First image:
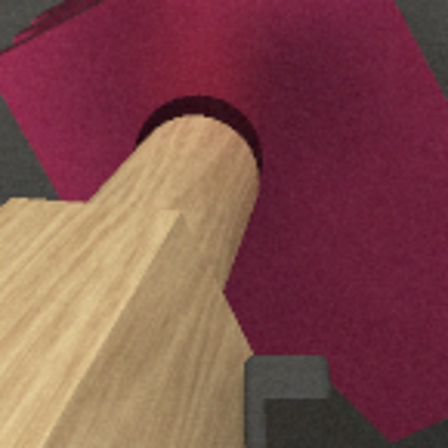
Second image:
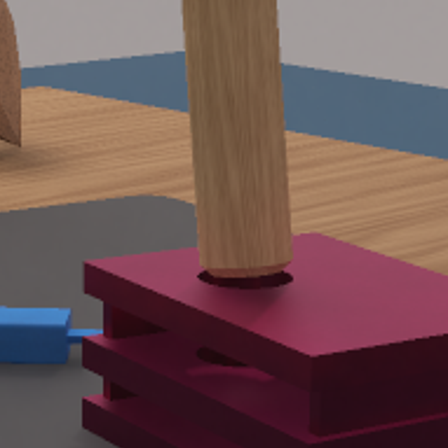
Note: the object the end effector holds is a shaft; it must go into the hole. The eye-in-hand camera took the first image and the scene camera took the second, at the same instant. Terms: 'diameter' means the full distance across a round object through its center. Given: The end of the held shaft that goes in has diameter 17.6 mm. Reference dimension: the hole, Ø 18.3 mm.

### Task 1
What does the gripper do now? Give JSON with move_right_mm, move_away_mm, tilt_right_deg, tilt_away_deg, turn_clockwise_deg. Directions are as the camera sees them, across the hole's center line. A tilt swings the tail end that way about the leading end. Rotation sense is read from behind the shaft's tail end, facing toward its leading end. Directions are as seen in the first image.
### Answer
{"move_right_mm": -0.5, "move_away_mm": -1.9, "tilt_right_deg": 6, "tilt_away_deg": 5, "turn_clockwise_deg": 0}
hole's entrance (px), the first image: x=198, y=157
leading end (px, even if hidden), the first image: x=197, y=175
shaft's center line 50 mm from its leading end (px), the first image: x=113, y=315
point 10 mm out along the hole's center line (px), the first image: x=192, y=183
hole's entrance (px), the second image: x=245, y=277
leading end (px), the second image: x=247, y=271
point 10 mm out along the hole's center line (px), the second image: x=246, y=225
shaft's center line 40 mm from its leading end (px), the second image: x=233, y=59
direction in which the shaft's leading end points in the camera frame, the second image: [0.06, 0.99, 0.14]
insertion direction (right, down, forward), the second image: [-0.03, 0.97, 0.23]
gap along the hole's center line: 1.6 mm
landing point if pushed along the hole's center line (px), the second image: x=247, y=279
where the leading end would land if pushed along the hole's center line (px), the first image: x=198, y=171
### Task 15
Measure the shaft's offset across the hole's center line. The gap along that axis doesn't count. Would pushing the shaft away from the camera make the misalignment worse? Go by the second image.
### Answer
No
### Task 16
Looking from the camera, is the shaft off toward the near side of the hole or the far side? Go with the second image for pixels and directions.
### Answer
Near side
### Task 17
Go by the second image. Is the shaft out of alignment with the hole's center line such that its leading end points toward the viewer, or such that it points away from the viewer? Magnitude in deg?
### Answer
toward, 5.4°
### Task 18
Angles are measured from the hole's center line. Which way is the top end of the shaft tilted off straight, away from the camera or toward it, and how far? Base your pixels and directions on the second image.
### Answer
Away from the camera, 5.4 degrees
